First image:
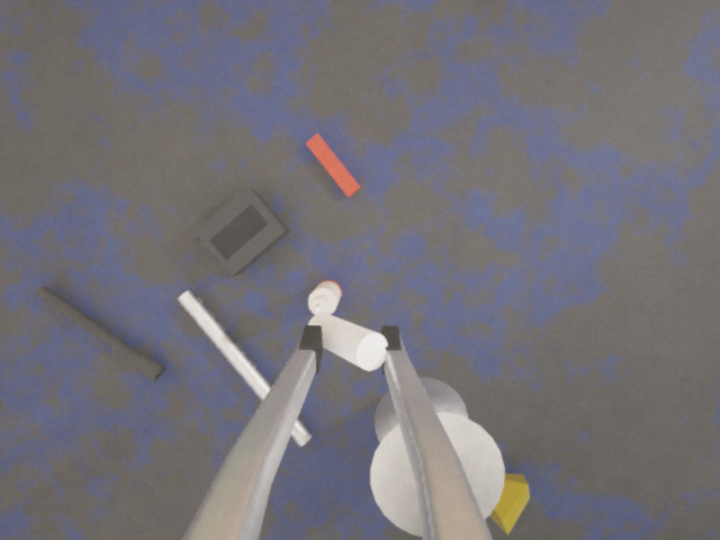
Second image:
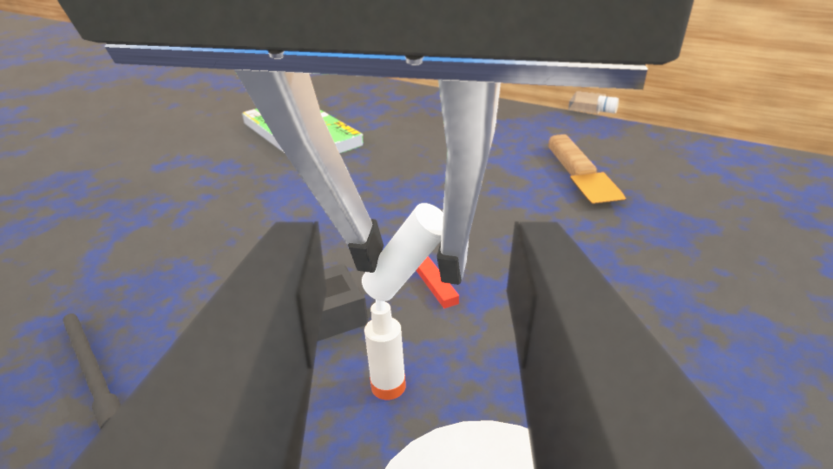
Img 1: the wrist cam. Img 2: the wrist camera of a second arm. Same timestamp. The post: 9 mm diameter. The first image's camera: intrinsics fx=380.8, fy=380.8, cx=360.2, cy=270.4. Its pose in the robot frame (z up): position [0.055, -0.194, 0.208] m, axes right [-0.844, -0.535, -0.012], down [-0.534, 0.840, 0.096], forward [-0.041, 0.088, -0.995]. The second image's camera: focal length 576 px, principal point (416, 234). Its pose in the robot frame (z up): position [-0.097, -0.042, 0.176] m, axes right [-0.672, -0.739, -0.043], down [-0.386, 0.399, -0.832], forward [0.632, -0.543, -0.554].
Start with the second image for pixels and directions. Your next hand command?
Tilt the held part's tail end 31 degrees left and 15 degrees away from the camera, pivoting on its leading end. Move the held part 7.2 mm away from the camera. Then push it straight on.
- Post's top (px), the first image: (318, 309)
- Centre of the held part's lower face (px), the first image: (321, 328)
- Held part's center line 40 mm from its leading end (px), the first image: (370, 350)
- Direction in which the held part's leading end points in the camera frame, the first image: [-0.55, -0.09, 0.83]
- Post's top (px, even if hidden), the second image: (379, 294)
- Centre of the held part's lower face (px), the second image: (377, 286)
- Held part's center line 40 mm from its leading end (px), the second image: (430, 222)
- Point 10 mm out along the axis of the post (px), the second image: (377, 274)
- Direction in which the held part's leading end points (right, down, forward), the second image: [-0.50, 0.62, 0.60]
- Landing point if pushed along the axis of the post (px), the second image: (379, 305)
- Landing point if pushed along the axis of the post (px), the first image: (323, 323)

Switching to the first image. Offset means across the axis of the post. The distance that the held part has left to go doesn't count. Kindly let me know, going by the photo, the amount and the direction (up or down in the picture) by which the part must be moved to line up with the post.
Up, 6.7 mm

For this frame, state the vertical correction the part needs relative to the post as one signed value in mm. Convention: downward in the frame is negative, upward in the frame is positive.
+6.7 mm

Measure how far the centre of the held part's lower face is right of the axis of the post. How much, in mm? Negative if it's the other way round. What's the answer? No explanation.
2.5
